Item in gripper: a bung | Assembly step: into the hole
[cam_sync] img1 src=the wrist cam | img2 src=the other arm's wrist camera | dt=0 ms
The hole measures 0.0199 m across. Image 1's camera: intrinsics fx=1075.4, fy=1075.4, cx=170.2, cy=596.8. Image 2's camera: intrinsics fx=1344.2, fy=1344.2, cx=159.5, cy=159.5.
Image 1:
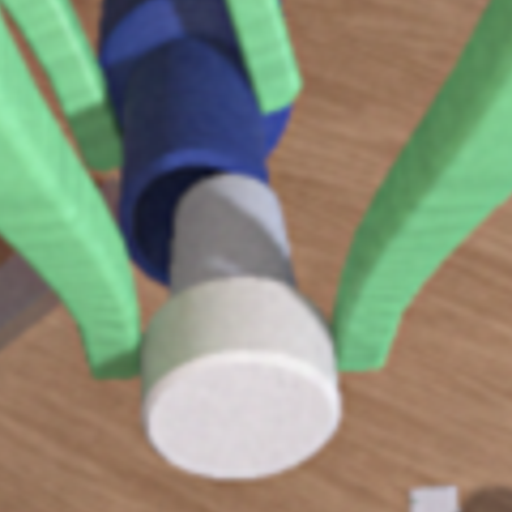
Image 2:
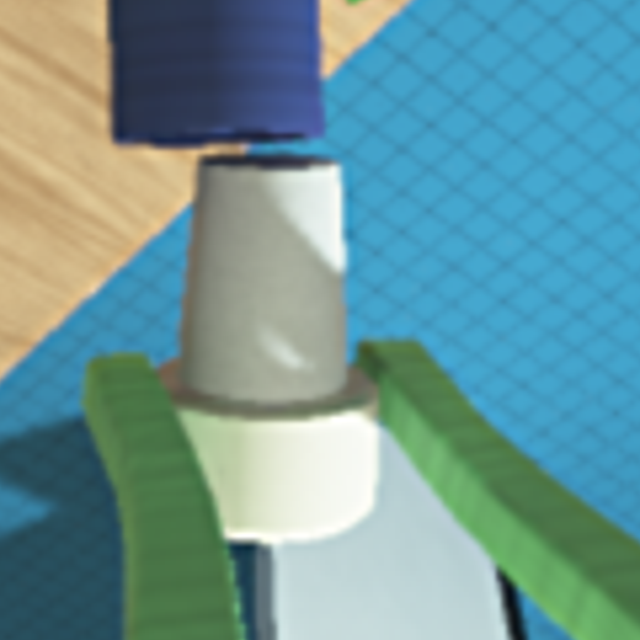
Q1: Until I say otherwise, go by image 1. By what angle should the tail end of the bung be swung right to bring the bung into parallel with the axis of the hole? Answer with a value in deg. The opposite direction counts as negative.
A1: 0

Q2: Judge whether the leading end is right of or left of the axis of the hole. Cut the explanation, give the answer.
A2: right

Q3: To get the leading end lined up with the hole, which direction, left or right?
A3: left

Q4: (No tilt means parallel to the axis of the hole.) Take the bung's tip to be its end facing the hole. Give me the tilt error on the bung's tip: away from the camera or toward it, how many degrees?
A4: Toward the camera, 11°
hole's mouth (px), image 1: (194, 224)
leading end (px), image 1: (228, 218)
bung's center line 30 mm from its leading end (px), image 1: (237, 370)
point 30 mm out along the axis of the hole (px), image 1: (197, 341)
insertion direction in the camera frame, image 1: [0.00, -0.76, 0.65]
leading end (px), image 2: (267, 160)
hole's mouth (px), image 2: (217, 139)
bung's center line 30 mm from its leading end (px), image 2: (260, 417)
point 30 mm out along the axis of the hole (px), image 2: (226, 406)
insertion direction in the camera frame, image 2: [-0.03, -1.00, 0.07]
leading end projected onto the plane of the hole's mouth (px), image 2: (267, 137)
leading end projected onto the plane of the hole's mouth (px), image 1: (227, 209)

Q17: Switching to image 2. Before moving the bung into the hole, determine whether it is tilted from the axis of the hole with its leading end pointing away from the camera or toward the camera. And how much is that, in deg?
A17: toward, 11°
